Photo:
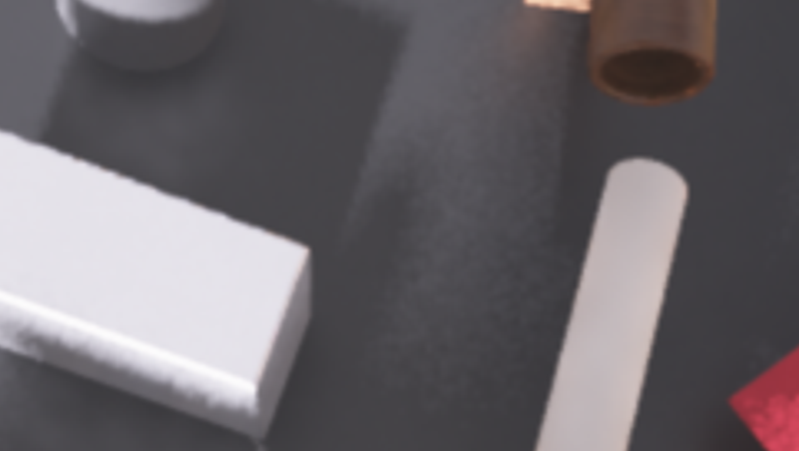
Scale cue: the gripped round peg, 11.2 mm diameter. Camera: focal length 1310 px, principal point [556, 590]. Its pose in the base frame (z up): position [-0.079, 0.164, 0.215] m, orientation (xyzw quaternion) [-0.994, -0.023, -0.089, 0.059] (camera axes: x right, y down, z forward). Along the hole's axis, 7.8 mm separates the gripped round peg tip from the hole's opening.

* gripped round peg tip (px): [647, 186]
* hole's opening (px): [650, 76]
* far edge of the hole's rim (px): [650, 101]
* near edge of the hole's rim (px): [651, 49]
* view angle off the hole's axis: 61 deg
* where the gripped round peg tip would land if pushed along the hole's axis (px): [648, 132]
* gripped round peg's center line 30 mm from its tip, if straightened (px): [641, 395]
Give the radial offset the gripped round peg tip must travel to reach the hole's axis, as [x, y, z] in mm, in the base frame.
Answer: [-3.6, 0.0, 15.1]
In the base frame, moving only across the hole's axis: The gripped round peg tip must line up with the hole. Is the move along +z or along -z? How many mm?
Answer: +z, 15 mm
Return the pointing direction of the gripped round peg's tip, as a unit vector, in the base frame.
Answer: [0.23, 0.96, -0.16]
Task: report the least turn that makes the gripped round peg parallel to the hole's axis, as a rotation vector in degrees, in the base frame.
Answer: [9, 0, 13]
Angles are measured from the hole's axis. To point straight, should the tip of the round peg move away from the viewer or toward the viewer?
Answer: toward
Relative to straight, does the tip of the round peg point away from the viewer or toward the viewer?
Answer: away
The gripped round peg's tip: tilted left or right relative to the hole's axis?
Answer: right
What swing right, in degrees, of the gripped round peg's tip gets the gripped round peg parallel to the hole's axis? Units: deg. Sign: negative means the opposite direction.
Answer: -10
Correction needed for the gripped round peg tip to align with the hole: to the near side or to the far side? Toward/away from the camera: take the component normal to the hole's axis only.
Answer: near side
